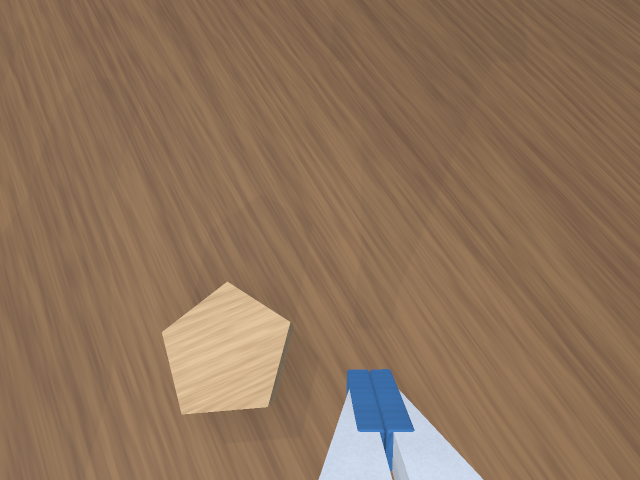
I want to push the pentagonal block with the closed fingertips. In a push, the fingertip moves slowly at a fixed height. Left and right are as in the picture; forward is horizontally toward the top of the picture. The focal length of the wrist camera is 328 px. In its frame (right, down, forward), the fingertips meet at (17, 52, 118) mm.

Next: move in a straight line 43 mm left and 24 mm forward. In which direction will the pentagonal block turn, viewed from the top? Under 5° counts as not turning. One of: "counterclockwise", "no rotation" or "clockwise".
counterclockwise

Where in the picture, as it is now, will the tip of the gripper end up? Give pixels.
(254, 317)

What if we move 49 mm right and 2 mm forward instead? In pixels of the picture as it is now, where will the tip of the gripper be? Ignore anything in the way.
(504, 379)

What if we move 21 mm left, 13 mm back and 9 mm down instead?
(311, 421)

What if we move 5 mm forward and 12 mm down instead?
(363, 367)
